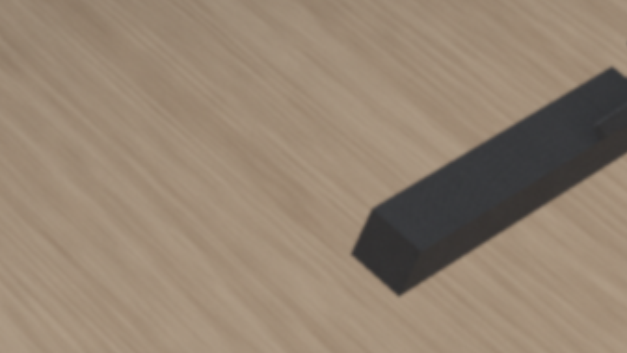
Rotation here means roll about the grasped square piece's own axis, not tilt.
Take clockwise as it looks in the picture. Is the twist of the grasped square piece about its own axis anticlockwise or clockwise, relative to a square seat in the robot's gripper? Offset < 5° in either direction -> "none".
Anticlockwise
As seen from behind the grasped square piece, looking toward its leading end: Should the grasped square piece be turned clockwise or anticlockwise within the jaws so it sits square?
Anticlockwise
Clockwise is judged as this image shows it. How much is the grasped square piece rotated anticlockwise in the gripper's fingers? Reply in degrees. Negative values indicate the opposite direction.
32
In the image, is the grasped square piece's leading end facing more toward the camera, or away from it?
Toward
